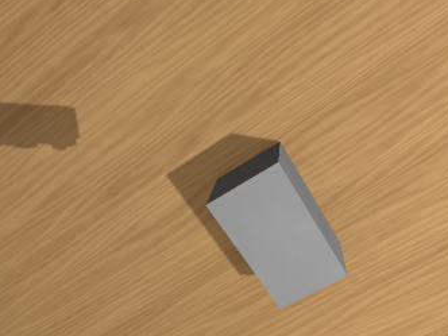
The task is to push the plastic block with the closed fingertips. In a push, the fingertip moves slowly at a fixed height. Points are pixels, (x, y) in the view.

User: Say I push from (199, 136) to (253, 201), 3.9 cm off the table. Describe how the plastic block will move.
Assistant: It slides along with almost no turn.
